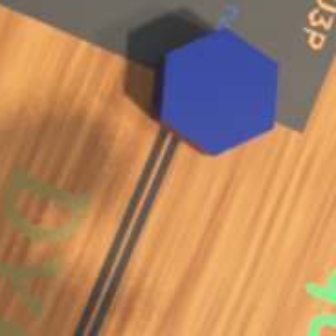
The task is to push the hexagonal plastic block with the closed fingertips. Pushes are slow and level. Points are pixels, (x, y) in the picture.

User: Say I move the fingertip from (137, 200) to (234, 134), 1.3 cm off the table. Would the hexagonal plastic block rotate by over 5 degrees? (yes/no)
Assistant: yes
